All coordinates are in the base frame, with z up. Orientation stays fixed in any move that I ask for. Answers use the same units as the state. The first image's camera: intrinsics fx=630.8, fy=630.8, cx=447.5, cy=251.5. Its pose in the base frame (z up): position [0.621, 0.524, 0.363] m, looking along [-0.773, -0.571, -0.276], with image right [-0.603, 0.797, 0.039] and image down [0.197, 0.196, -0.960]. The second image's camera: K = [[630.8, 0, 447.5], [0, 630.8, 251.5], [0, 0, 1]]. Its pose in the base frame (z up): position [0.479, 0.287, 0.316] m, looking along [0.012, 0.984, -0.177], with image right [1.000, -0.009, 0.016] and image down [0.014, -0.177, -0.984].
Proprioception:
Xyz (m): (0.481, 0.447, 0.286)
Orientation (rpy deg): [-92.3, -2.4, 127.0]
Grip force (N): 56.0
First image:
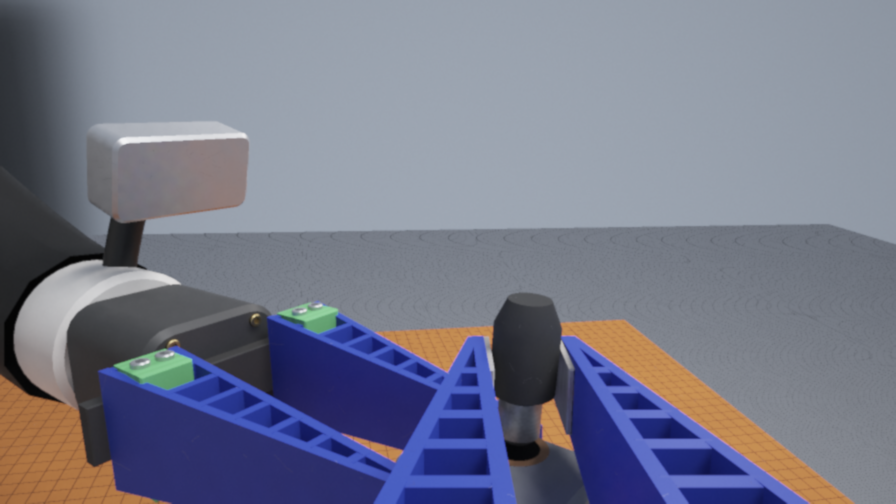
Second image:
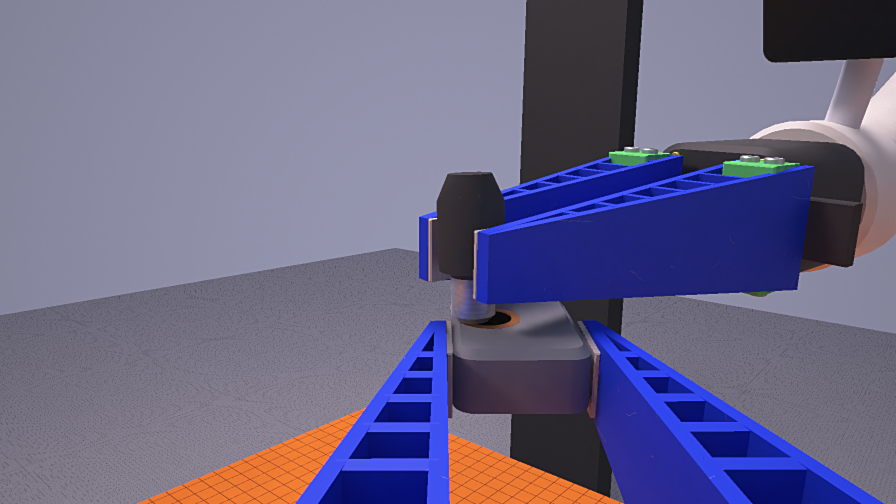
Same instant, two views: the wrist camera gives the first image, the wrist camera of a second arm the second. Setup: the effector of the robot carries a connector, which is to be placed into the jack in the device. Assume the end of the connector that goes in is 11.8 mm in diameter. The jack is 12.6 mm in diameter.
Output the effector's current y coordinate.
0.447
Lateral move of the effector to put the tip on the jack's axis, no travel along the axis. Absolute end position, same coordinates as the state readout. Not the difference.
(0.485, 0.449, 0.286)
